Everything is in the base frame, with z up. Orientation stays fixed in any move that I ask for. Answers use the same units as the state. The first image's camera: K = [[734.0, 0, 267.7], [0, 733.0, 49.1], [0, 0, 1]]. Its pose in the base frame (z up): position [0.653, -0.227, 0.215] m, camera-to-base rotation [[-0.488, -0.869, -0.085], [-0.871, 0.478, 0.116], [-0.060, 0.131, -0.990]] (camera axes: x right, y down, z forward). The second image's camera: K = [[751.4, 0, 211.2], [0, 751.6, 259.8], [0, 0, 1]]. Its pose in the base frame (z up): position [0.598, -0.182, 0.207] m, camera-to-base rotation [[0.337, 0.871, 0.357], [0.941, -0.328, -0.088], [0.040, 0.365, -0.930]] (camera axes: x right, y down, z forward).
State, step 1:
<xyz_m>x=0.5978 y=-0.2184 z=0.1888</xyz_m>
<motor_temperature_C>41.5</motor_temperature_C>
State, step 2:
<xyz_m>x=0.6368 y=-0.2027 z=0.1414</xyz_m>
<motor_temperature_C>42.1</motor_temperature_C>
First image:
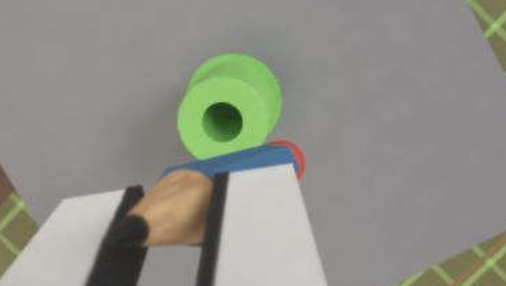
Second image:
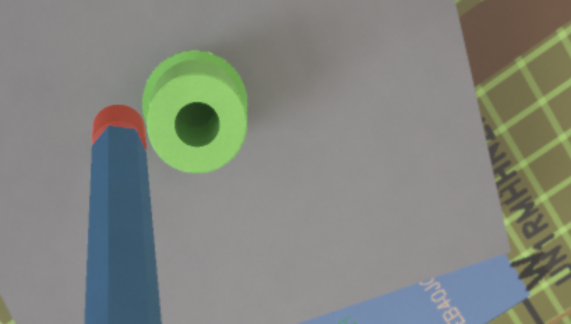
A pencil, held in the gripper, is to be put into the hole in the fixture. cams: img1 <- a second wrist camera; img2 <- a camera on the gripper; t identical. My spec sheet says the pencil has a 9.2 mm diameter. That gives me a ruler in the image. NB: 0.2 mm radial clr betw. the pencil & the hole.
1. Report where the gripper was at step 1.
x=0.5978 y=-0.2184 z=0.1888
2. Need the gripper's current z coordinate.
0.1414
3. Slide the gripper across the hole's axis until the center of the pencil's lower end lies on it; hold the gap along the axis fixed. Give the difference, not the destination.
x=0.0093 y=0.0120 z=0.0000
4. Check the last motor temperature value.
42.1 C
